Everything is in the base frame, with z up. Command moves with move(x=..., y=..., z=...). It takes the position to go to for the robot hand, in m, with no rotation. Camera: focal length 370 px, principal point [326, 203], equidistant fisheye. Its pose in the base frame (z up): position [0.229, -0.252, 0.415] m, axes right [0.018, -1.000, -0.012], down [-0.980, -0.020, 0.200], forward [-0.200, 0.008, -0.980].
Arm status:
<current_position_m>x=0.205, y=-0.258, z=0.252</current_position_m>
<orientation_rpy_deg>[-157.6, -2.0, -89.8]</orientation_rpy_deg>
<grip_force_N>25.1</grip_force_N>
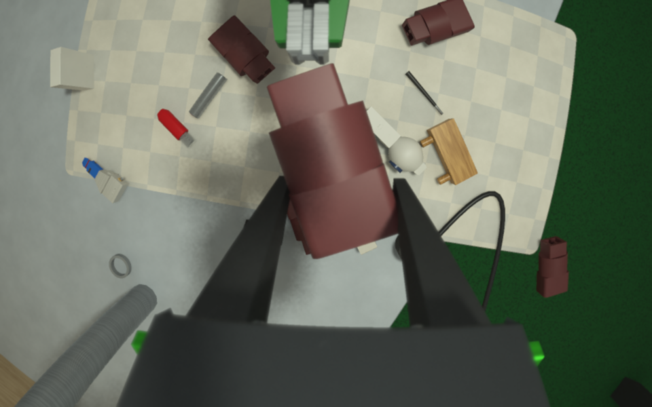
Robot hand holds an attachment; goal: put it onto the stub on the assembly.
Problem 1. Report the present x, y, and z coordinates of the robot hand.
x=0.205, y=-0.258, z=0.252
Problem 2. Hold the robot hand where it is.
move(x=0.205, y=-0.258, z=0.252)
